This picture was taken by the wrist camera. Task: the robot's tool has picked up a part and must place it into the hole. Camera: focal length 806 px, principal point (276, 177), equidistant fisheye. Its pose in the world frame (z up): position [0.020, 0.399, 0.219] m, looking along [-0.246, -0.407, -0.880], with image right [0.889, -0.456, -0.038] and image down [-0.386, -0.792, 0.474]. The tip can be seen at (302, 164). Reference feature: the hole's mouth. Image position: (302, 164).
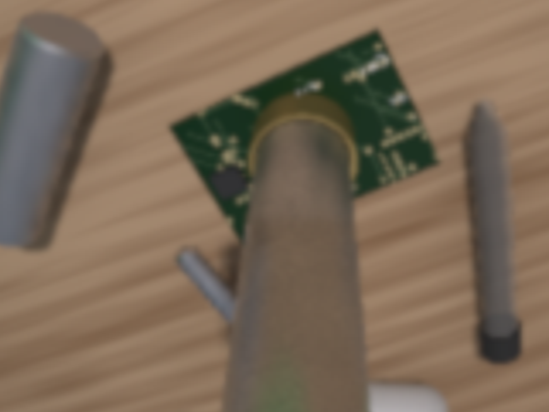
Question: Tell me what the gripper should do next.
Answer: It's lined up and straight, so guide it straight in.
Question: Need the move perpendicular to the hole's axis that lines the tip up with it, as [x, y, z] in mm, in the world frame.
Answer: [0.0, -0.1, 0.0]
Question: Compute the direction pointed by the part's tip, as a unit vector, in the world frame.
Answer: [0.00, -0.01, -1.00]
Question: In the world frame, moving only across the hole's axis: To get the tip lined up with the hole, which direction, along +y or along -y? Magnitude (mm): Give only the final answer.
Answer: -y, 0.1 mm
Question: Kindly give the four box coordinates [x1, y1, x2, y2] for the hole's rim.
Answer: [253, 119, 352, 206]
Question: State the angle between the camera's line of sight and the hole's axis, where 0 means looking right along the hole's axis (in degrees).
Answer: 27 degrees
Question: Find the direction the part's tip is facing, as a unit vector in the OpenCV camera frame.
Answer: [0.04, -0.46, 0.88]
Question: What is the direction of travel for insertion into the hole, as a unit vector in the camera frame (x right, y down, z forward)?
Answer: [0.04, -0.47, 0.88]
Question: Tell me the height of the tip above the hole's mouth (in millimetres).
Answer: 0.3 mm
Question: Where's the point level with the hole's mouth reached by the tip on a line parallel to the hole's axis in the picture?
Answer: (302, 163)
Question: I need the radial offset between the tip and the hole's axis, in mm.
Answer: 0.1 mm
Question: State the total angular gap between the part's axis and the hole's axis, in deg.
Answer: 1 degree
